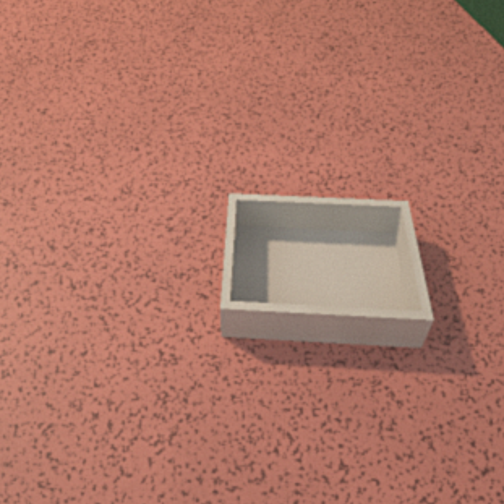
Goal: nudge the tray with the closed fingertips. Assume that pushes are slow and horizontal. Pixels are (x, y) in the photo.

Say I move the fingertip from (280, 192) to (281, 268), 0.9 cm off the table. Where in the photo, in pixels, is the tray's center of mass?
(318, 269)

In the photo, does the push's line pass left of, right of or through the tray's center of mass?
Left of it

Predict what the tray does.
It slides, and turns counterclockwise by about 30° (seen from above).
